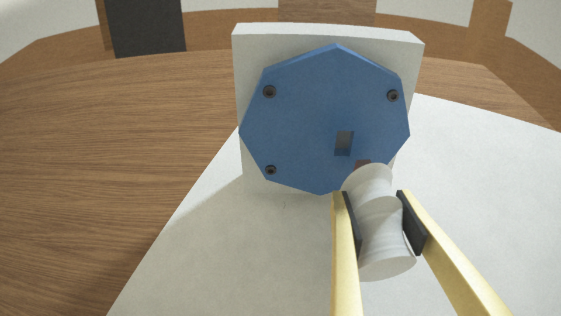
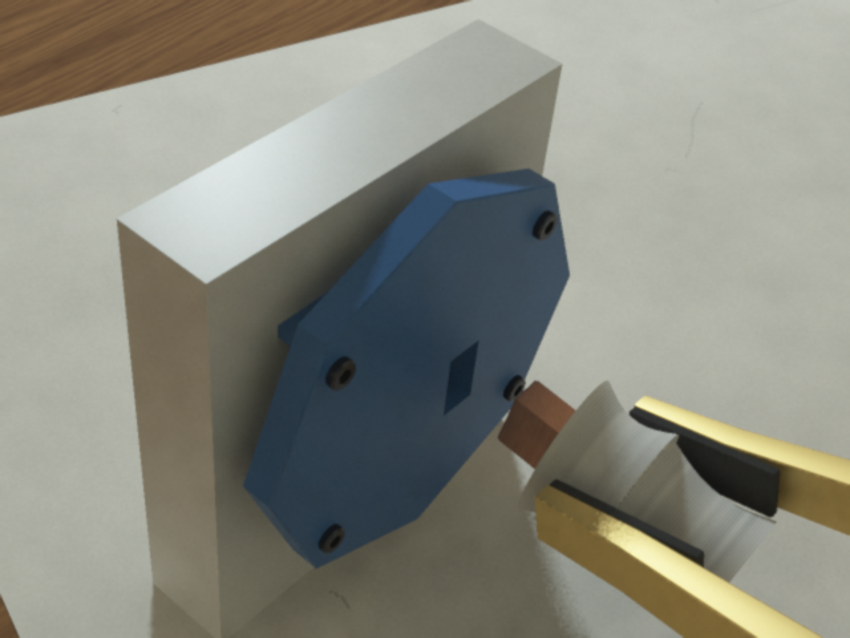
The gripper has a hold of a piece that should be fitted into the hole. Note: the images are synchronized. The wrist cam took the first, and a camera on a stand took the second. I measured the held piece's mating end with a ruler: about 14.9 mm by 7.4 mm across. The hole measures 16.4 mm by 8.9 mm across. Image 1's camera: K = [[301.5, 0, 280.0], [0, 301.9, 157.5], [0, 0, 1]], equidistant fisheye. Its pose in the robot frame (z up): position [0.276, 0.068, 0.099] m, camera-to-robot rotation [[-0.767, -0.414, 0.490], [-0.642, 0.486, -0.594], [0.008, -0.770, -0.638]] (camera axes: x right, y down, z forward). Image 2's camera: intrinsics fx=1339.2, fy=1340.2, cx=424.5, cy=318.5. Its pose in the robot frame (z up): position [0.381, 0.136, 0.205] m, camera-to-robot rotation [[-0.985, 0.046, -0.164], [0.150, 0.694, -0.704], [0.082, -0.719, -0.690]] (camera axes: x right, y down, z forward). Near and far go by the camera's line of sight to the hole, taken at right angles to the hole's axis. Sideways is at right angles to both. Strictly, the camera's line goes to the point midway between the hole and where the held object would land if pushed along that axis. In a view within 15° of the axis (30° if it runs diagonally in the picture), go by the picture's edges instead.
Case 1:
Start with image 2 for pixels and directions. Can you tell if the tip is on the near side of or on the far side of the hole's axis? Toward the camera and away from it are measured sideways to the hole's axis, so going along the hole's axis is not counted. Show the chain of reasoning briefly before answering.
Image 2: tip at (515, 409), hole at (460, 378)
Image 1: tip at (360, 168), hole at (343, 144)
Let g be the gap along the axis, d the offset away from image 2's camera, and s the offset downward in image 2
s ≈ -1.3 mm
In image 2 it looks 13.1 mm out along the axis: 0.92 g + 0.39 d = 13.1
In image 1 it looks 14.3 mm out along the axis: 0.62 g + 0.74 d + 0.25 s = 14.3
Solving: g = 9.1 mm, d = 12.1 mm
Final answer: far side
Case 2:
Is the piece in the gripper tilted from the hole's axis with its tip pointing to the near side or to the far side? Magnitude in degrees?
near side, 10°
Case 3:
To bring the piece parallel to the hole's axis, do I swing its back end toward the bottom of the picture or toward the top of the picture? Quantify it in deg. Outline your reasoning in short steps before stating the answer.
Tip at (515, 409)
50 mm back along its center line: (708, 563)
If it were straight, that would be at (716, 546)
The difference has a component of 18.2 px toward the bottom of the picture
At about 5.08 px/mm, that's 18.2 / 5.08 = 3.6 mm
Its back end leans asin(3.6 / 50) = 4° that way, so its tip points toward the top of the picture
Final answer: up, 4°
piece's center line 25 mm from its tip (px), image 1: (370, 210)
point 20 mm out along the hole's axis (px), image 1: (350, 169)
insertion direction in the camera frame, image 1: [0.00, -0.64, 0.77]
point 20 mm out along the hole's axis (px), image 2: (537, 431)
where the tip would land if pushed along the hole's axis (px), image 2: (482, 386)
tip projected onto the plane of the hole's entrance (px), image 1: (356, 157)
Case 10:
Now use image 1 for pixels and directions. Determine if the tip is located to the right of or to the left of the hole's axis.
right
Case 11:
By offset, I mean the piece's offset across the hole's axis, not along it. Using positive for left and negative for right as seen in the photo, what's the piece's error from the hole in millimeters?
-4.8 mm
